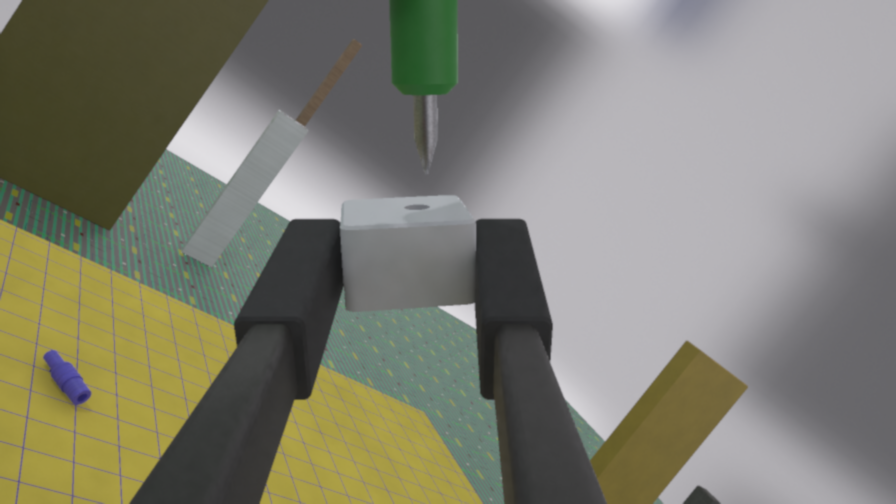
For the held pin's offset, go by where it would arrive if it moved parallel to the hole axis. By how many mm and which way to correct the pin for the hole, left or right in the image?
2.0 mm left
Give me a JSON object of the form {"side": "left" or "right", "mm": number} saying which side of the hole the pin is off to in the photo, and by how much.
{"side": "right", "mm": 2.0}
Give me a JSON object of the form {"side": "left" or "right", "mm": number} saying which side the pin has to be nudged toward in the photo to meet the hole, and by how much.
{"side": "left", "mm": 2.0}
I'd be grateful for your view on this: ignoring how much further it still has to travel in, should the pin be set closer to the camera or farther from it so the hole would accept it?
farther
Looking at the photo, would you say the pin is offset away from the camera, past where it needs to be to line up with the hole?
No
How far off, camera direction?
1.9 mm too close to the camera.
